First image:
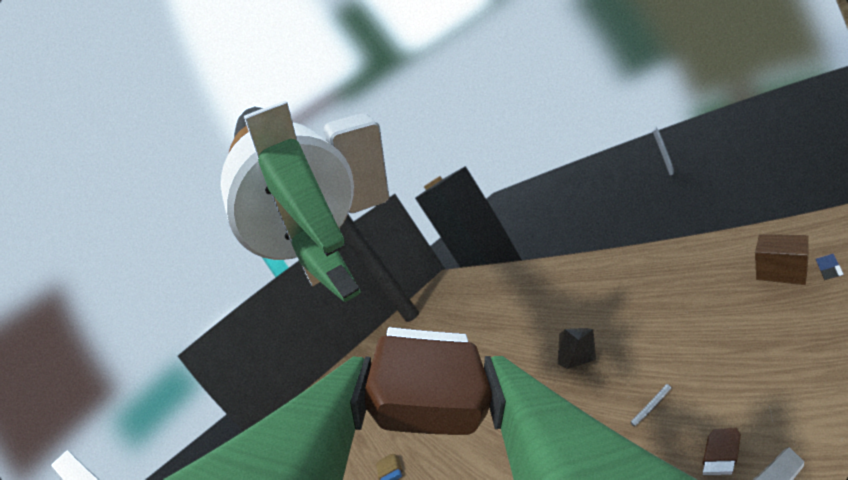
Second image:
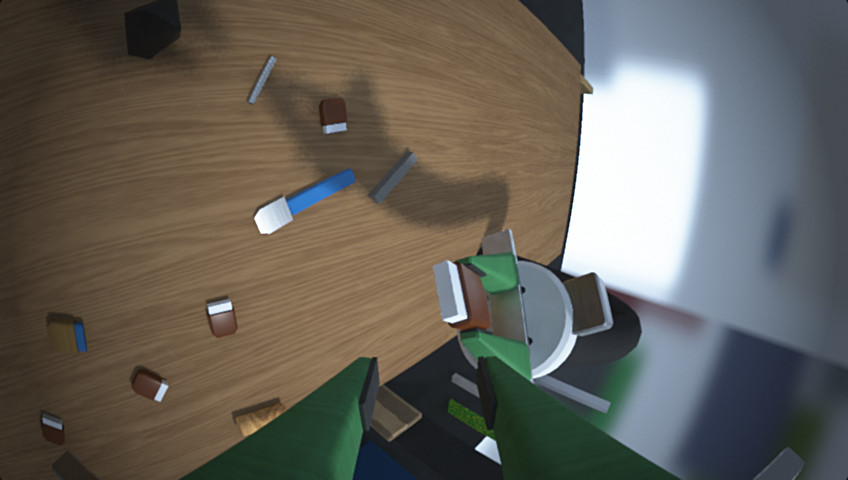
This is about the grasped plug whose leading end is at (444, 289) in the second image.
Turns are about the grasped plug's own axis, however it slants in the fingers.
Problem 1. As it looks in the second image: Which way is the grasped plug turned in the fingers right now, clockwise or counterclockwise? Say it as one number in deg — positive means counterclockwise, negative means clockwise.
7
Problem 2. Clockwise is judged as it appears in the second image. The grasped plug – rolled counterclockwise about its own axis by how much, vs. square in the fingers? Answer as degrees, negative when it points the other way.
7
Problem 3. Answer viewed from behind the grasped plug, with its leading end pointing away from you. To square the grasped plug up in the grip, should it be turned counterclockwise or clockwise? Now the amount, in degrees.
7° counterclockwise
